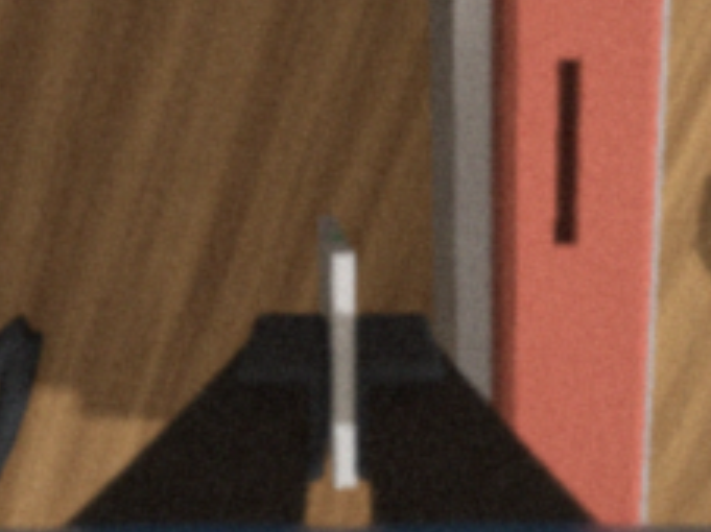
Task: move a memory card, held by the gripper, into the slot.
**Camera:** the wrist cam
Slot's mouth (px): (566, 154)
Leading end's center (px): (327, 310)
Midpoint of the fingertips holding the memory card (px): (342, 362)
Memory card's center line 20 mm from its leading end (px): (336, 346)
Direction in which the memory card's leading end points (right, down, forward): [-0.08, -0.22, 0.97]
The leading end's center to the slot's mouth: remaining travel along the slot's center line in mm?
Unclear from nearly end-on: probably 0 to 17 mm. A side view would settle it.
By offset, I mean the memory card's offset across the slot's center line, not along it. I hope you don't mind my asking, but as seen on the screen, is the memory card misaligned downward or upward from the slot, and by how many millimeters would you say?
Downward, 17.1 mm
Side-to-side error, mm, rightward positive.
-31.8 mm
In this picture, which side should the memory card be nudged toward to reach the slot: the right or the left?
It should be nudged toward the right.
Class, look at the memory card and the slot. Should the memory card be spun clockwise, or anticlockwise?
anticlockwise
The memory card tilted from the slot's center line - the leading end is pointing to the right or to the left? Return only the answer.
Left
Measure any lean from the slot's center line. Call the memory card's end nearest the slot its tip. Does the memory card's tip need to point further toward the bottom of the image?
No
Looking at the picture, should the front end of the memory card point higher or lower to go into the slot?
higher
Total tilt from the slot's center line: 7°
